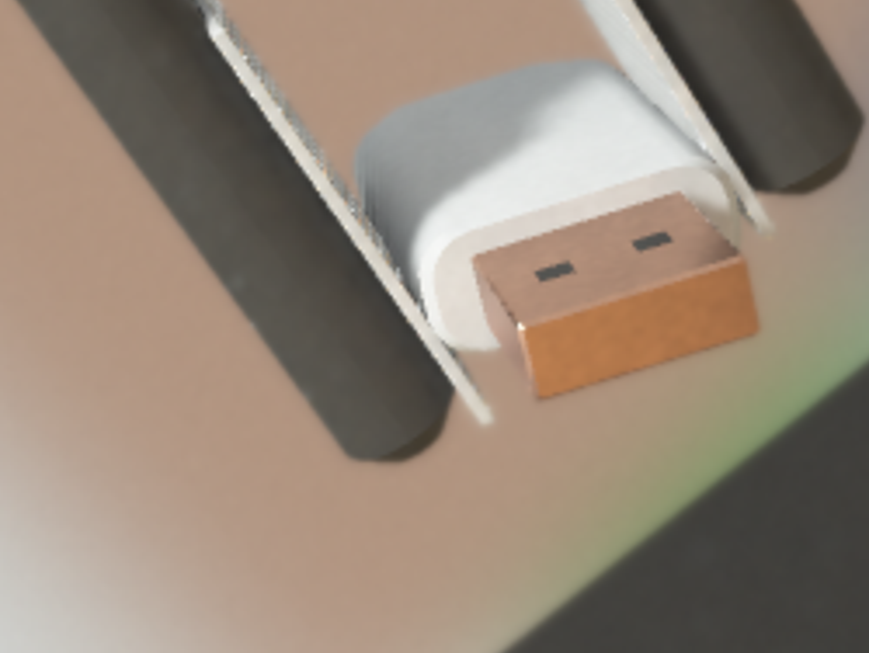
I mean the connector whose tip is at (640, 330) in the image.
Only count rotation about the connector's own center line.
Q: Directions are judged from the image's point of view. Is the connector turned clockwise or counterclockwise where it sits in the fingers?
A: Clockwise
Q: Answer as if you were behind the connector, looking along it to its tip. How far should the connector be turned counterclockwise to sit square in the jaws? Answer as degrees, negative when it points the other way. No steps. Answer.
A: -18
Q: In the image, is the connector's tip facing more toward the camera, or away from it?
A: Toward
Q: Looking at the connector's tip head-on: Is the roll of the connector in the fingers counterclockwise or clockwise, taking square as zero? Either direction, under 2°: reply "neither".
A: Clockwise
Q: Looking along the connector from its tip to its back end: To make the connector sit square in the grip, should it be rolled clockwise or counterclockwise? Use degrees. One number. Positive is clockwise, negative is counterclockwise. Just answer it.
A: -18
